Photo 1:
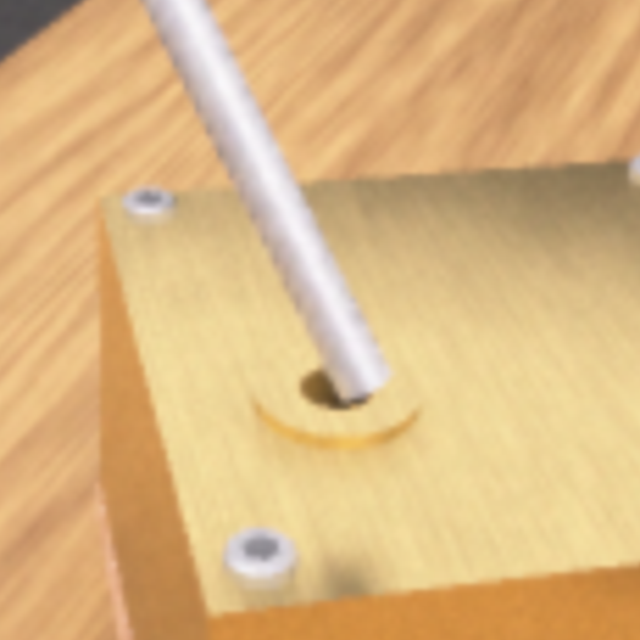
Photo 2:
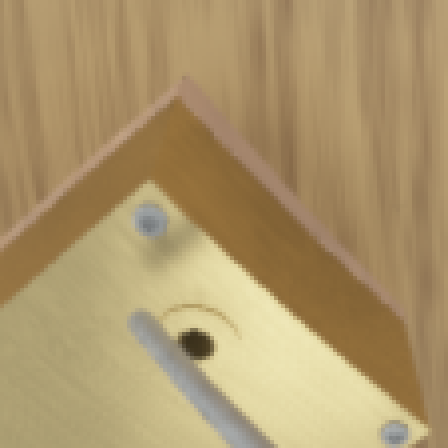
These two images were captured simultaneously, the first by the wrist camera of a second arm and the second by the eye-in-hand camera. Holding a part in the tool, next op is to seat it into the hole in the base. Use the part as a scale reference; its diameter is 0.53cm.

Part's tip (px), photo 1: (365, 385)
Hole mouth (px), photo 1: (337, 387)
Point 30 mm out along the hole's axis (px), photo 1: (351, 116)
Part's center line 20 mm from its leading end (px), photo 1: (269, 192)
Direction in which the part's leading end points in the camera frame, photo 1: [0.44, 0.89, 0.12]
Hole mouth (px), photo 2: (196, 345)
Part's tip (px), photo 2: (140, 321)
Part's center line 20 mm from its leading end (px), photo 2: (190, 379)
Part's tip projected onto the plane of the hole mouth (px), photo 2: (146, 293)
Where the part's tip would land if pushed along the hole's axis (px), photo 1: (360, 471)
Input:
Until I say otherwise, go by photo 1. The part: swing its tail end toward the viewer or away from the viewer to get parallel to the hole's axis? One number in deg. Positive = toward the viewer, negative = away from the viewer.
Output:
14
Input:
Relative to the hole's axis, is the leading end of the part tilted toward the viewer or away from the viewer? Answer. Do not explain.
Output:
Toward
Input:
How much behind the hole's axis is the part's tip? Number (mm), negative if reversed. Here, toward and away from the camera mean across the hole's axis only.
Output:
-14.1
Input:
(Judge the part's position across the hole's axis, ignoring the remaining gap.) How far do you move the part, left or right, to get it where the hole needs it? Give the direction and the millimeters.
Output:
2.8 mm left
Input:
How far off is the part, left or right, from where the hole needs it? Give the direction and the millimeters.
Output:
2.8 mm right
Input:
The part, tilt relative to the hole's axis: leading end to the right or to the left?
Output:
Right
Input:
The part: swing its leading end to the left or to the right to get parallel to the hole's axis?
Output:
Left
